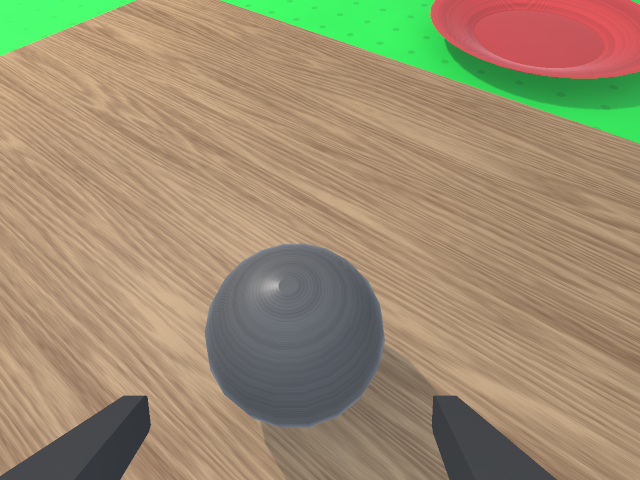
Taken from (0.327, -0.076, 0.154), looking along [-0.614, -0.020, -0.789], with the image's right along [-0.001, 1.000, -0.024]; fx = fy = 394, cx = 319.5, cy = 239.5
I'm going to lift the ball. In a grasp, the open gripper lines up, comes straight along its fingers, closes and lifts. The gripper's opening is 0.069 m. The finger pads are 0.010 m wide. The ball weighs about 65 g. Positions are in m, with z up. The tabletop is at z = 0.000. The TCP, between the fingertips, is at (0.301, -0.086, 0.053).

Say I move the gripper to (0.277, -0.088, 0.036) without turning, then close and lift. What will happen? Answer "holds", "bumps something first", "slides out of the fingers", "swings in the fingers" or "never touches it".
holds
